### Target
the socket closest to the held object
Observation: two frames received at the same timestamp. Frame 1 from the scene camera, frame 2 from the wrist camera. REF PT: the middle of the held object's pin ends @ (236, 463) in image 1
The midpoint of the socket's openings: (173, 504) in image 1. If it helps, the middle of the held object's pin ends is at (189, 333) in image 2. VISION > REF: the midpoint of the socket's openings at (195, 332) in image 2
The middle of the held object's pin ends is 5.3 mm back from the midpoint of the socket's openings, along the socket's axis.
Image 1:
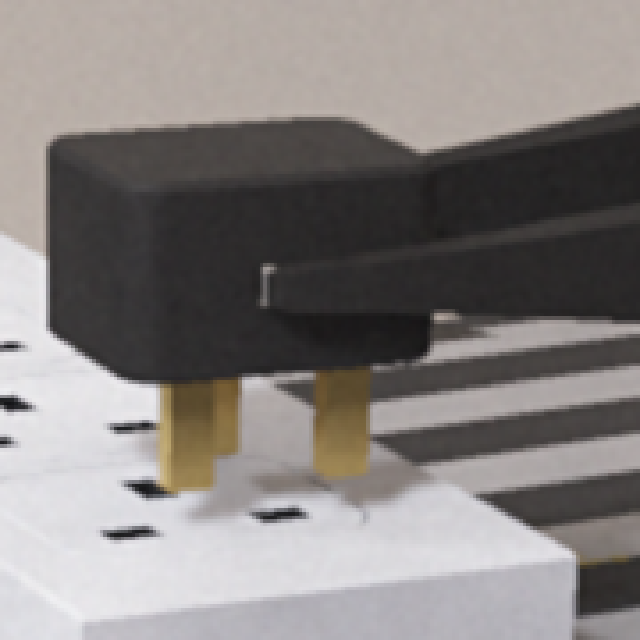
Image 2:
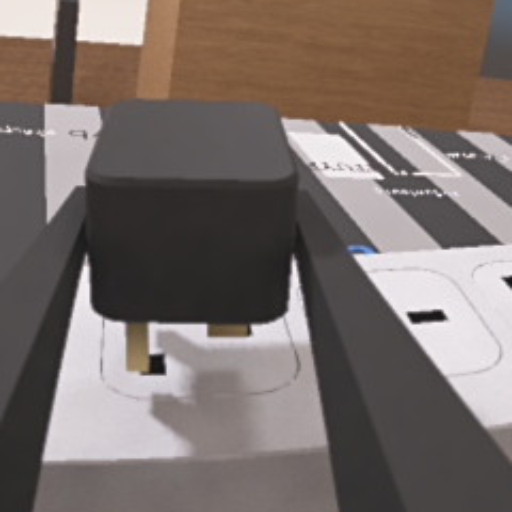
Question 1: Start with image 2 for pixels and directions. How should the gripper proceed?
Twist the held object 4 degrees counterclockwise, as seen from its tail end. Move the held object 1.4 mm right and 8.2 mm farther from the camera. Then slide it straight in.
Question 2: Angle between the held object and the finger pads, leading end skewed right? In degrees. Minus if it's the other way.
0
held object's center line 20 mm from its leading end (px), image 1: (238, 317)
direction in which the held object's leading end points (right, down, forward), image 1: [-0.02, 0.94, 0.33]
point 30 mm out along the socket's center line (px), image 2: (194, 205)
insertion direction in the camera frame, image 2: [0.00, 0.94, 0.35]
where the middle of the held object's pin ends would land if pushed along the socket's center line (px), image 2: (189, 354)
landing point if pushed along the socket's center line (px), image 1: (235, 501)
